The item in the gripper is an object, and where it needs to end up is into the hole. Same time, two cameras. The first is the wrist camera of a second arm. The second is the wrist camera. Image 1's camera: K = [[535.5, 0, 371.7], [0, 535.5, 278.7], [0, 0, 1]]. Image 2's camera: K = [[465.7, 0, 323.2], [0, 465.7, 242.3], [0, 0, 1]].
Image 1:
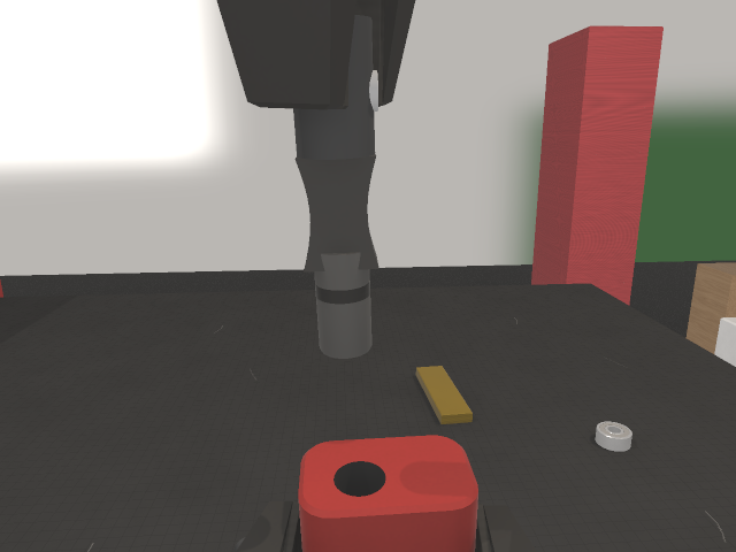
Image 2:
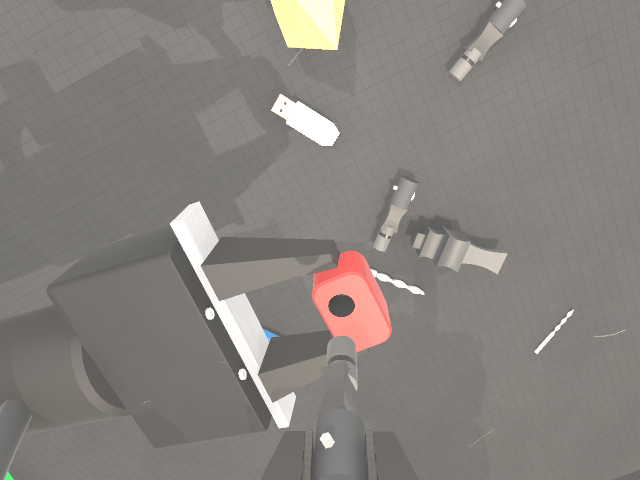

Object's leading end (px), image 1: (345, 346)
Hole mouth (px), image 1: (359, 478)
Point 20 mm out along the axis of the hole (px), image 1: (357, 393)
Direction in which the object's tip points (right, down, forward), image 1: [0.03, 0.94, 0.34]
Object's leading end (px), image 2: (341, 346)
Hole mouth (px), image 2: (341, 305)
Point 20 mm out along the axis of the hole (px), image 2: (342, 335)
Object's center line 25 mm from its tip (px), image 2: (340, 398)
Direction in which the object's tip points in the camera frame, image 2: [0.05, -0.40, 0.91]
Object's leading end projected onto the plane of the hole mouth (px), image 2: (341, 301)
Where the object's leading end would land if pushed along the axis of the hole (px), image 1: (350, 476)
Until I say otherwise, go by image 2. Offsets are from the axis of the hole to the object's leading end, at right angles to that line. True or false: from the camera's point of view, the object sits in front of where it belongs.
True
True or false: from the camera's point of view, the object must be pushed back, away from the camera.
True
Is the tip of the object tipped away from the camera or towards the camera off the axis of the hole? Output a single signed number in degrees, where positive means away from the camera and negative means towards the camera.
0
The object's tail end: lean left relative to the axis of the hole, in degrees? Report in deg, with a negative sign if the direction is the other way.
1
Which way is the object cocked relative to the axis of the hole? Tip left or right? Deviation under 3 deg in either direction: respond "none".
none
